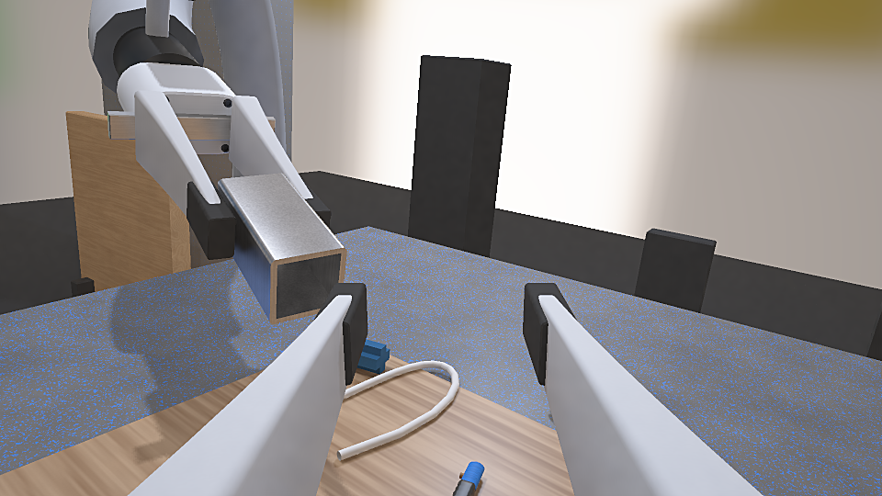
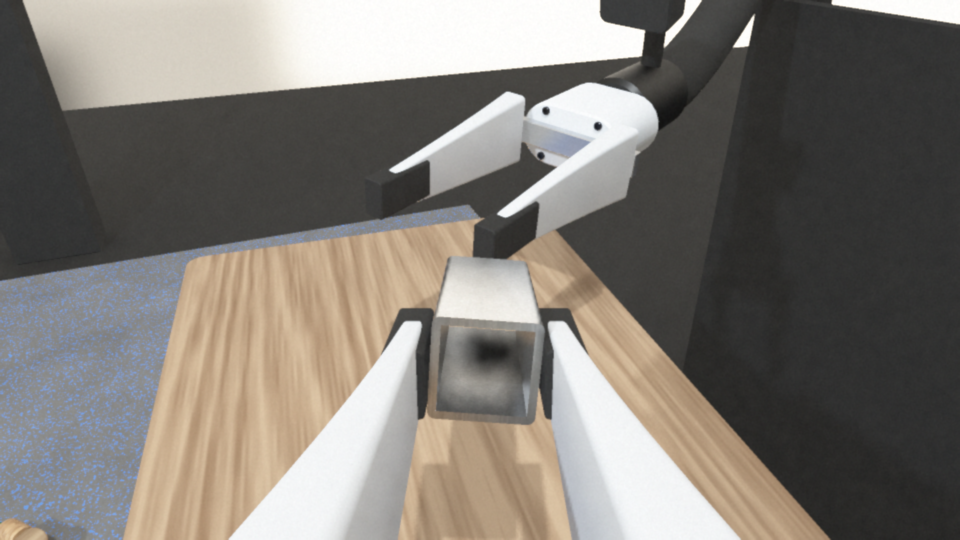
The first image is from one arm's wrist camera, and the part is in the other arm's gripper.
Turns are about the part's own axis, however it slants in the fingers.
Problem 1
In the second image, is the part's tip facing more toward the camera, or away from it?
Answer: Away
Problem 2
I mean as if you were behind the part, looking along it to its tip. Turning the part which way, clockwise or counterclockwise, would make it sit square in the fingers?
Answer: Counterclockwise
